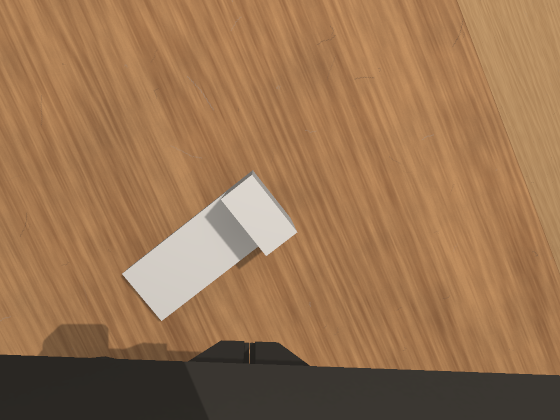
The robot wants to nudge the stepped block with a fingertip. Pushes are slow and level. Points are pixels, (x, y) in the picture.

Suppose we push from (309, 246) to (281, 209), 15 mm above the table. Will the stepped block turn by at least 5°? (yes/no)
yes
